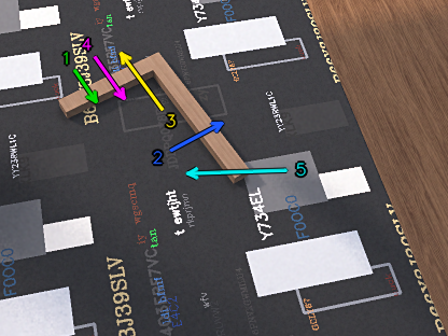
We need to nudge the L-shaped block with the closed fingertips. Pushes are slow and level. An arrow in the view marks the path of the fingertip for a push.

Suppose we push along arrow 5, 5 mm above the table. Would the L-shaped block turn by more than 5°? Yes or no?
Yes
